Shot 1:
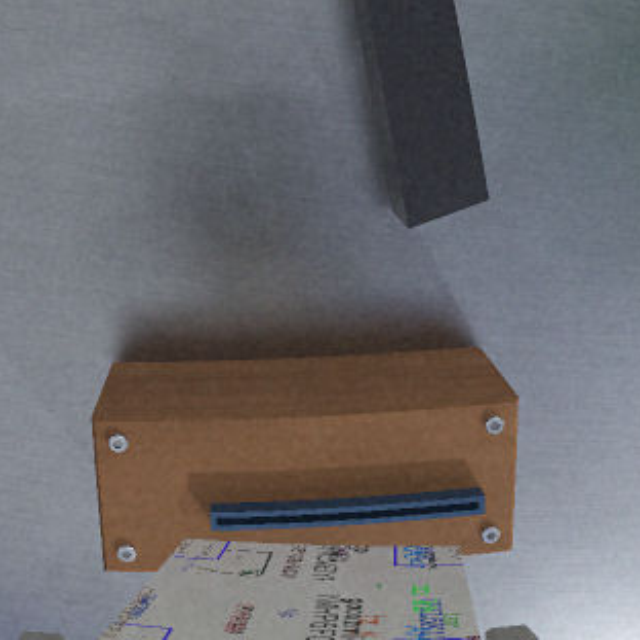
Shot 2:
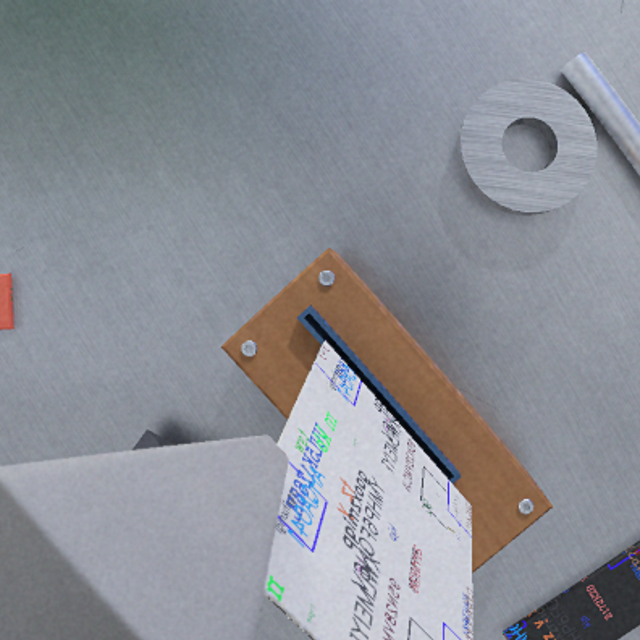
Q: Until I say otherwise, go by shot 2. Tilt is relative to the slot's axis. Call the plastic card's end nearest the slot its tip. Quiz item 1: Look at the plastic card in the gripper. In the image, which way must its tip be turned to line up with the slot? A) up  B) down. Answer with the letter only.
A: B
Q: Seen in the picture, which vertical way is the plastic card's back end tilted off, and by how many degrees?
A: Down, 15°
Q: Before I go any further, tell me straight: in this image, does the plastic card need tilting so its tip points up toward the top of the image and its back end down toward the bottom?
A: No
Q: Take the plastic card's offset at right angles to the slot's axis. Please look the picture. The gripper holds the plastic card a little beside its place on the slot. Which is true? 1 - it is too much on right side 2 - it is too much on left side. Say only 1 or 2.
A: 1
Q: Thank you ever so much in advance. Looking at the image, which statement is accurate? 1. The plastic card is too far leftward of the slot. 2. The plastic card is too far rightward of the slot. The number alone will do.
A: 2
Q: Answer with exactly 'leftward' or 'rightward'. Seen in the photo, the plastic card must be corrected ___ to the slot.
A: leftward
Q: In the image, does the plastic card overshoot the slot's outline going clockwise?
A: Yes.
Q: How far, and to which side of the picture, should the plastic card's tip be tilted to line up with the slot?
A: 5° to the left
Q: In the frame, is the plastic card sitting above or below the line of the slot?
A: Below
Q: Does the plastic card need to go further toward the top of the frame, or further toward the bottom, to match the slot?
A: Further toward the top
